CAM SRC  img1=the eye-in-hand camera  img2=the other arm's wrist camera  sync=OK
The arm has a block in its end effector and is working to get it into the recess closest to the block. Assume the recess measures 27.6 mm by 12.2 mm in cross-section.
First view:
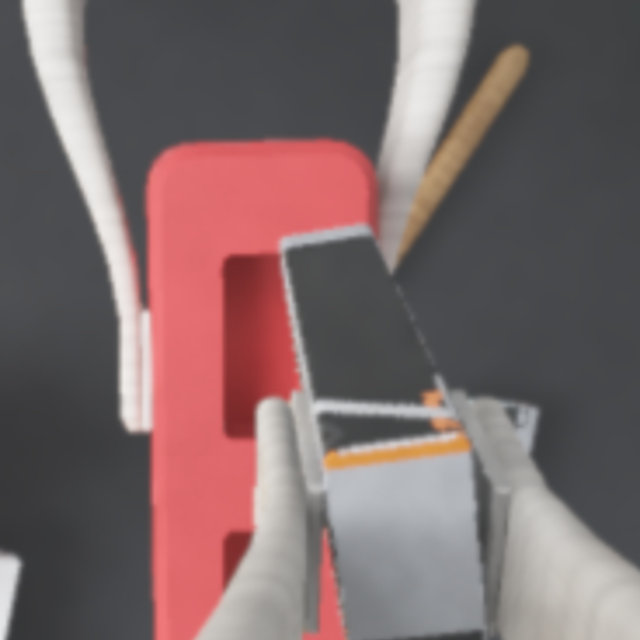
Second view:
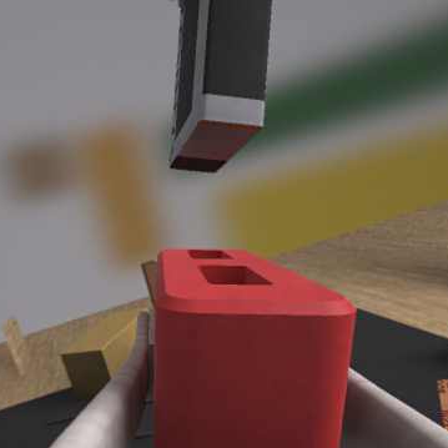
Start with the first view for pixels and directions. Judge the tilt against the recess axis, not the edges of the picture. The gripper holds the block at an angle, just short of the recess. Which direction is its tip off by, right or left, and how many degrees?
Right, 3 degrees
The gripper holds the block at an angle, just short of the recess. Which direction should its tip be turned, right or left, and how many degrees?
Left, 3 degrees
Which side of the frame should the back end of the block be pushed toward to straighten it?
Right
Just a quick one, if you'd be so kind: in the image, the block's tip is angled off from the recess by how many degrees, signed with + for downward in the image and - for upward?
-12°
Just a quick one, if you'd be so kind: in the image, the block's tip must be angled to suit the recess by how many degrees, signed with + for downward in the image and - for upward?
+12°
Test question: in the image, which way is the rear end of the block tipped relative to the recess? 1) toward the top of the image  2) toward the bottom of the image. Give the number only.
2
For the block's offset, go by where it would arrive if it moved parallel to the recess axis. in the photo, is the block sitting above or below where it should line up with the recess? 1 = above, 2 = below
1
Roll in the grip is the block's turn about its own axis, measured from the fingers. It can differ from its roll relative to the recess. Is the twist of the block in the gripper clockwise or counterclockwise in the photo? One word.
counterclockwise
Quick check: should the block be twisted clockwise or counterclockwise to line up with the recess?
clockwise
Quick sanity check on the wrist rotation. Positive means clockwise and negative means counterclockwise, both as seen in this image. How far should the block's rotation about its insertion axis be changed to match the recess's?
9°
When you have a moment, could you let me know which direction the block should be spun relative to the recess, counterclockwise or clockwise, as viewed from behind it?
Clockwise
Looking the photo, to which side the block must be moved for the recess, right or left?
Left
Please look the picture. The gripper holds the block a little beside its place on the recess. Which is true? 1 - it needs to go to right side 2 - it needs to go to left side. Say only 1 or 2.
2
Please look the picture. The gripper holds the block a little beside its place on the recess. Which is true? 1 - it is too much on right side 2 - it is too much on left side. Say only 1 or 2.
1
